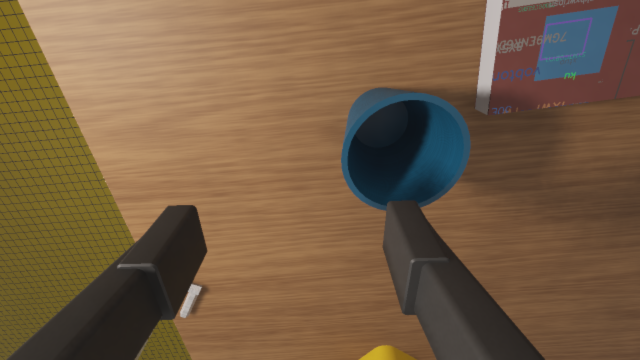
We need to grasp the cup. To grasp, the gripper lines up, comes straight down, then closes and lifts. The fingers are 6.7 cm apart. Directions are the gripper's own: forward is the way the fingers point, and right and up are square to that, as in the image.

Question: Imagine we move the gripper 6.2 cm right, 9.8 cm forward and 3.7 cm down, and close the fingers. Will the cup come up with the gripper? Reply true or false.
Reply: false

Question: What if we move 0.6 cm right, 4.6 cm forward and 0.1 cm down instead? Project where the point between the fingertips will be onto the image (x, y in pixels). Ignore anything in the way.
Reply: (311, 175)

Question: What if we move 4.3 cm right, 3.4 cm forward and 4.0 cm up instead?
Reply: (399, 94)

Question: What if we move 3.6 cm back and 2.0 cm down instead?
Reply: (288, 357)

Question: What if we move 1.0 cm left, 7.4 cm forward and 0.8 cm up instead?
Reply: (283, 139)
